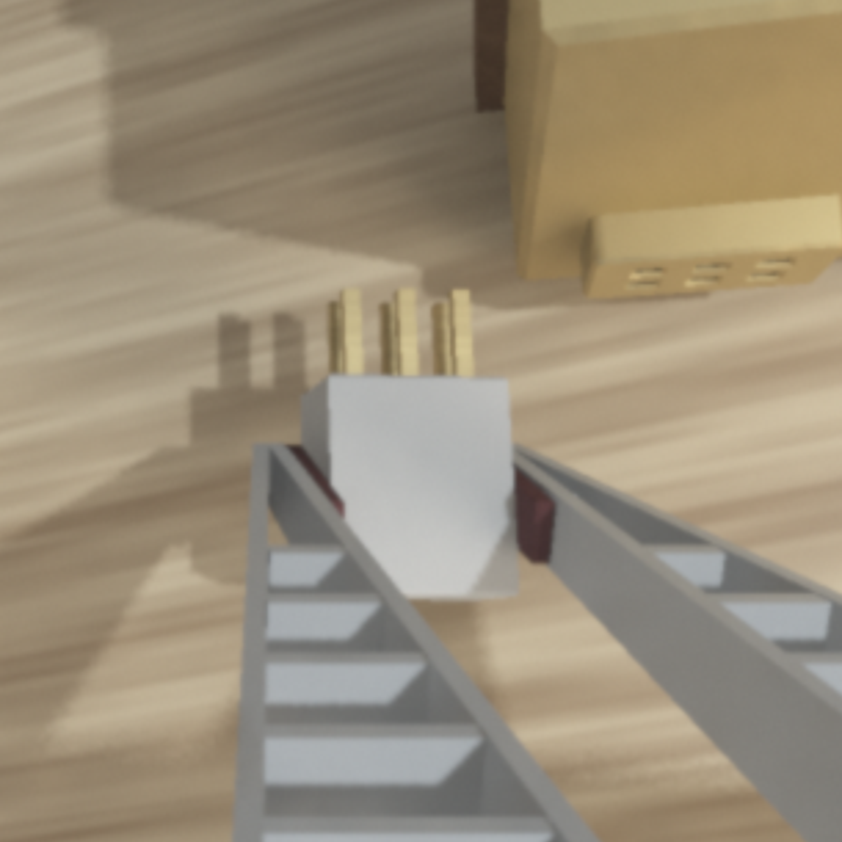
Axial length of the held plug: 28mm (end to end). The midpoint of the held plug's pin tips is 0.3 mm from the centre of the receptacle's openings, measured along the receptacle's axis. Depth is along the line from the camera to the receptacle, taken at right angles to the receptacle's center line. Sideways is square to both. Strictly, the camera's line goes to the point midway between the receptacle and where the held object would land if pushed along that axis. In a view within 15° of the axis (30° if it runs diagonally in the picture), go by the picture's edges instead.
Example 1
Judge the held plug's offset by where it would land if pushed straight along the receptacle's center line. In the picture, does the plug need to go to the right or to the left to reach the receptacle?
It needs to go to the right.

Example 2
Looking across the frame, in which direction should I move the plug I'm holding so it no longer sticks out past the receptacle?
To the right.

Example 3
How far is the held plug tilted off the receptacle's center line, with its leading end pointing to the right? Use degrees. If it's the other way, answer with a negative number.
1
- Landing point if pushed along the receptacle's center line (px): (396, 294)
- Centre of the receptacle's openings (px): (707, 274)
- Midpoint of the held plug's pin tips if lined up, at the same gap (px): (708, 277)

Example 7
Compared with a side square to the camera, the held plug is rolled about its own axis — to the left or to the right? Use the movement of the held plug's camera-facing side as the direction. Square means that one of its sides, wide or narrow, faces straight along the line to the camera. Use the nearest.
Right

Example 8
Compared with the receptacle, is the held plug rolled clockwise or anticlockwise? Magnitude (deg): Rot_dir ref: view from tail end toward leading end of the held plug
Clockwise, 19°

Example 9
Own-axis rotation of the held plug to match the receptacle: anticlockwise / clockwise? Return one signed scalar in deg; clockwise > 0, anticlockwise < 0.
-19
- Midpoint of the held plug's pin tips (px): (396, 297)
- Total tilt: 1°
